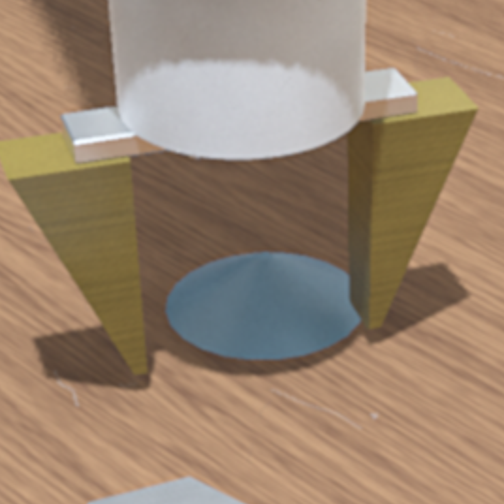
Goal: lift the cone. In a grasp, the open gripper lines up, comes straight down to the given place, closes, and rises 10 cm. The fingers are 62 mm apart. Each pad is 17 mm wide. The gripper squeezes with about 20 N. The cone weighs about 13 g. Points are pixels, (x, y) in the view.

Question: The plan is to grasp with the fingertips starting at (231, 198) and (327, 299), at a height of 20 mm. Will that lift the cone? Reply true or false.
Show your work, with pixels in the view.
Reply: Way in: clear.
Between the pads: nothing. They close 4 mm short of it.
Answer: false
